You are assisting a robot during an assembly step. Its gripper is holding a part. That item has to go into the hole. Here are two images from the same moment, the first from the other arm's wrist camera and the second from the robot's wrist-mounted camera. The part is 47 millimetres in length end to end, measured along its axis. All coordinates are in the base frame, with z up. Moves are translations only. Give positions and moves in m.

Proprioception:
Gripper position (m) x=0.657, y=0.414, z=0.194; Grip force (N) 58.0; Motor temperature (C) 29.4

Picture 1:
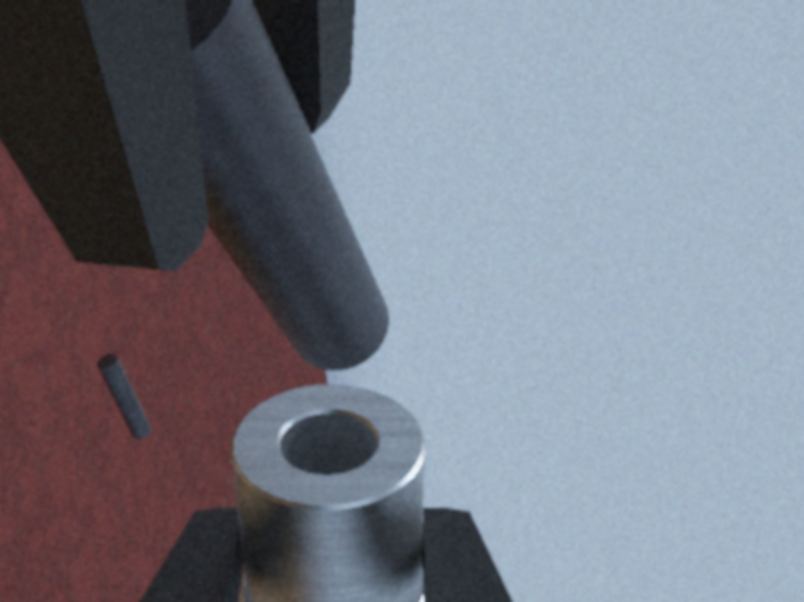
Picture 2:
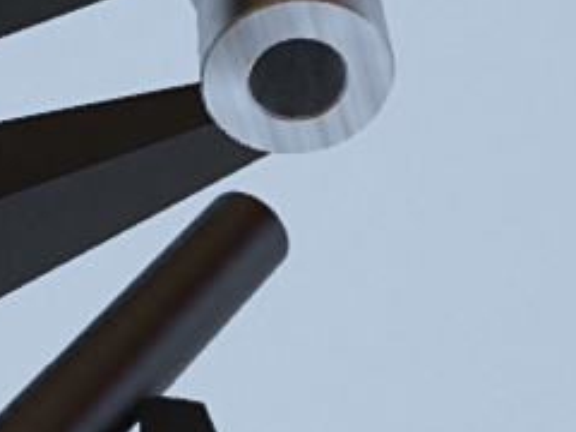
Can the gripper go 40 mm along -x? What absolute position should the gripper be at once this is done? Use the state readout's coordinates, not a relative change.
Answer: x=0.617, y=0.414, z=0.194
